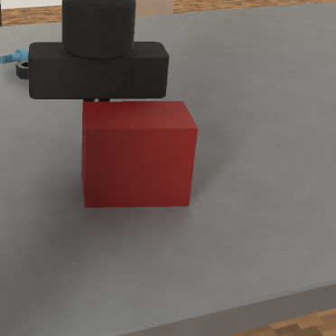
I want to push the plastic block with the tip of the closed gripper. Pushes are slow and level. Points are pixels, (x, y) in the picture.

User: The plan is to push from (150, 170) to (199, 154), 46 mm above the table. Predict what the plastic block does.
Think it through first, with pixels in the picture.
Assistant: In the picture, it goes mostly right.
The center of mass is at (134, 153). Projected to the push's height, it's at (135, 146).
The push's line passes below the center of mass.
Pushing right, below the center of mass, turns it counterclockwise.
Answer: It slides, and turns counterclockwise by about 15° (seen from above).
